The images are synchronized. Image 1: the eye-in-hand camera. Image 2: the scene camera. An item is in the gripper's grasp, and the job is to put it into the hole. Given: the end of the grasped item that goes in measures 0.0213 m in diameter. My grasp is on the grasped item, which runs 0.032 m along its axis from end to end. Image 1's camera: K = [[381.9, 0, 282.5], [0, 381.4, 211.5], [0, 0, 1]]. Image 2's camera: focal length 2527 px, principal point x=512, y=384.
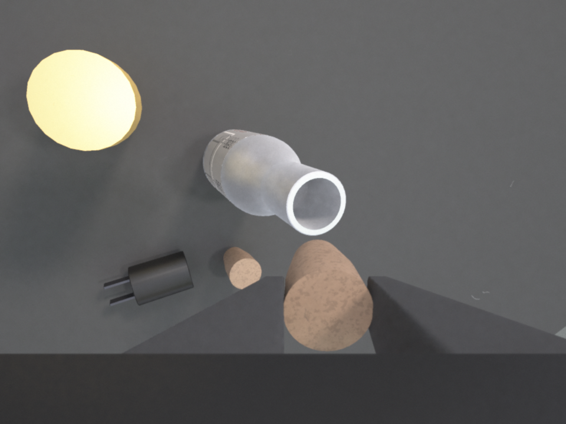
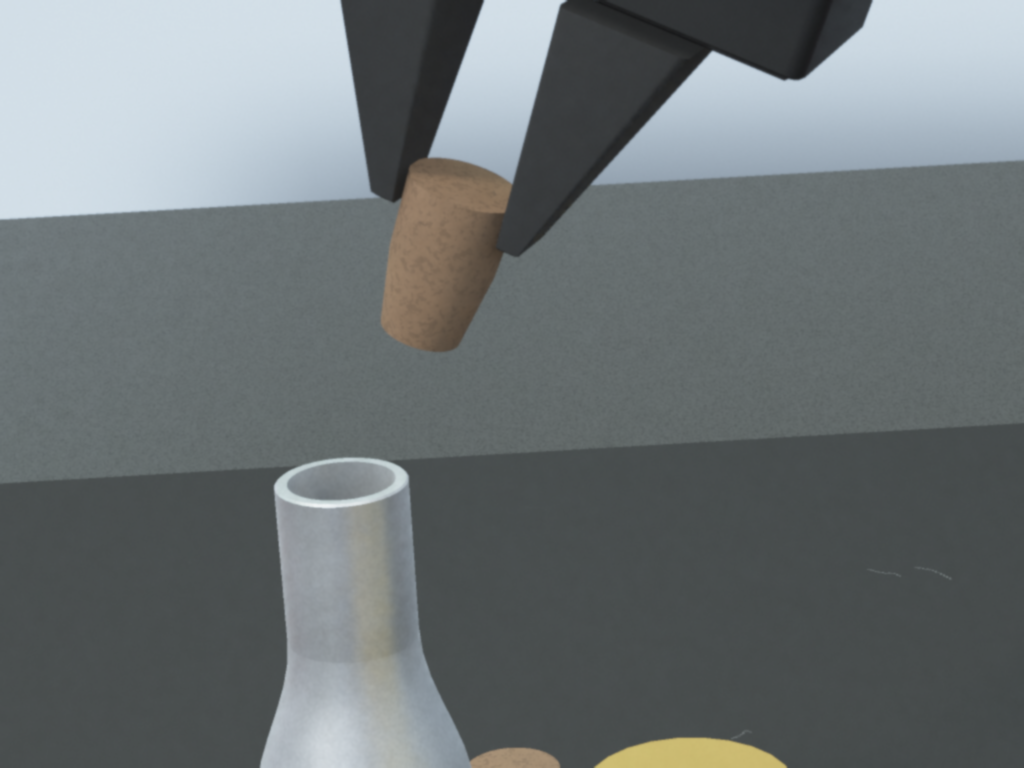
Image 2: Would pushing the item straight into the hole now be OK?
No. Swing the item's back end 19 degrees left and 10 degrees to the far side, pivoting on its tip. Shift the item 17.7 mm left and 5.2 mm to the near side. Then slide it straight in.
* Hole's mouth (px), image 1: x=317, y=204
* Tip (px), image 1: x=316, y=262
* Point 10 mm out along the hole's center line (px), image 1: x=329, y=210
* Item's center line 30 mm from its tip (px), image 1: x=327, y=306
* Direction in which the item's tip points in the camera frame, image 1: [0.00, -0.24, 0.97]
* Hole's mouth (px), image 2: x=341, y=480
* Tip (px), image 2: x=420, y=330
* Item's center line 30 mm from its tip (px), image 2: x=462, y=196
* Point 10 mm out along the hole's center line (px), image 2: x=337, y=433
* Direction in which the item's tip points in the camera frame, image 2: [-0.28, 0.85, 0.44]
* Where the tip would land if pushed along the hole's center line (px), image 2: x=429, y=465
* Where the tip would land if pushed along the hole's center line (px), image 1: x=285, y=236
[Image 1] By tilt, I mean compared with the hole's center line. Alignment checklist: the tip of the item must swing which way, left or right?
left
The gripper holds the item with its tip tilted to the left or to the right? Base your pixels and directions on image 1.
The tip is tilted to the right.
